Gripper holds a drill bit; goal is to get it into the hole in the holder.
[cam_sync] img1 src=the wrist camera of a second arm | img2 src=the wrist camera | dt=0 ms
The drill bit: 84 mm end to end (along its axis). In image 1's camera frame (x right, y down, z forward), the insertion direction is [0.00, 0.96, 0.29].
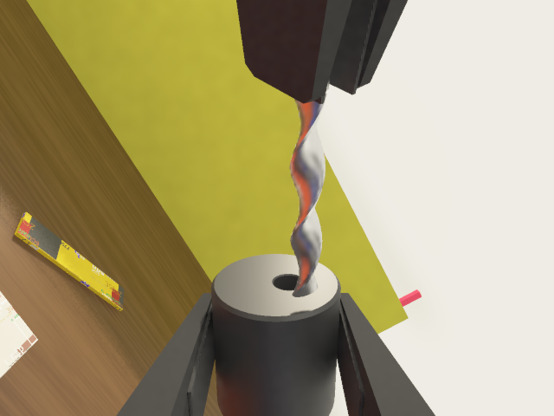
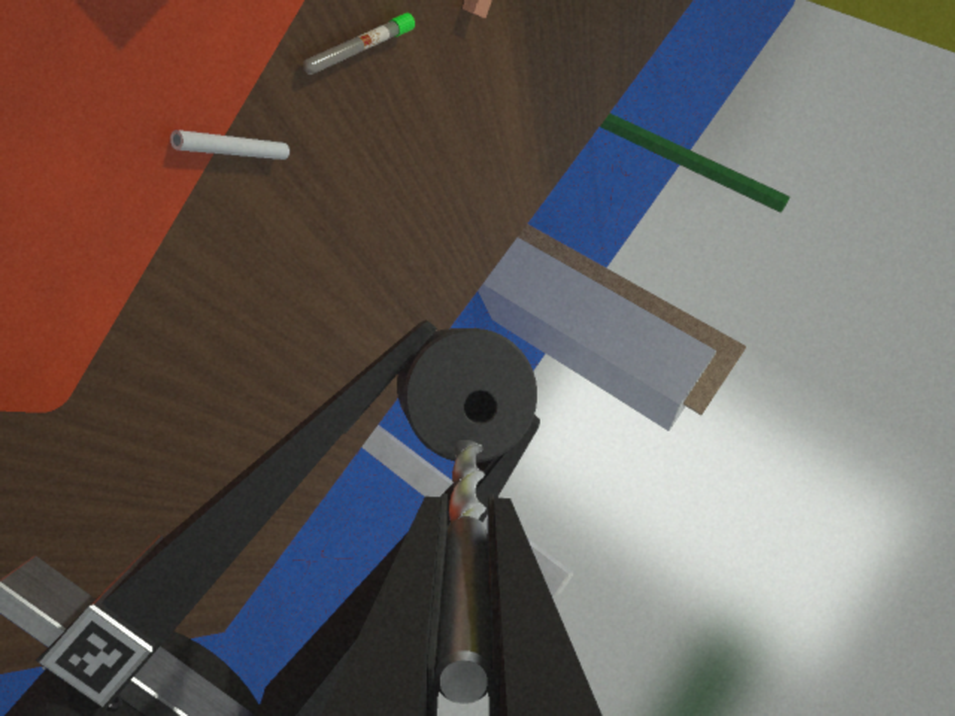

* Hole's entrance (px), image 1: [288, 281]
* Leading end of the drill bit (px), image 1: [305, 290]
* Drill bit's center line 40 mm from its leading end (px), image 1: [308, 126]
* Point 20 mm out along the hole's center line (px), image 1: [289, 208]
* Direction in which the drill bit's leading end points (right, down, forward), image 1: [0.02, 0.87, 0.50]
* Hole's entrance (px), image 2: [480, 407]
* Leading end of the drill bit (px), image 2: [468, 446]
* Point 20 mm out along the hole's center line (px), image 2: [496, 417]
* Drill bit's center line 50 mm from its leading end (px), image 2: [466, 543]
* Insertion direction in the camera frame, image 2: [-0.17, -0.02, 0.99]
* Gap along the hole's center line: 2.8 mm
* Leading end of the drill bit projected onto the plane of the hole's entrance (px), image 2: [466, 444]
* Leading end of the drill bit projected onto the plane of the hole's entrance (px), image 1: [304, 301]
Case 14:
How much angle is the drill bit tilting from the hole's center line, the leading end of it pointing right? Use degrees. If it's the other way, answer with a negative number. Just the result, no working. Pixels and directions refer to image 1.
0.6
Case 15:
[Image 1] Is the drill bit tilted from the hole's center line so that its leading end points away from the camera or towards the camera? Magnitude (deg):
Away, 12.9°
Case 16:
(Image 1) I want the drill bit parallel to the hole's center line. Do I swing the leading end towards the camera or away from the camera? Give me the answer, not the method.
Towards
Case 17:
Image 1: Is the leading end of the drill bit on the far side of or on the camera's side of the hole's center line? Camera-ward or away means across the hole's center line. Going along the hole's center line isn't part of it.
Camera's side
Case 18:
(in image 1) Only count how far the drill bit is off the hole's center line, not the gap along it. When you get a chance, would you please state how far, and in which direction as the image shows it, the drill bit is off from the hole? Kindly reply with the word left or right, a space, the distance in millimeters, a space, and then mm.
right 4.1 mm
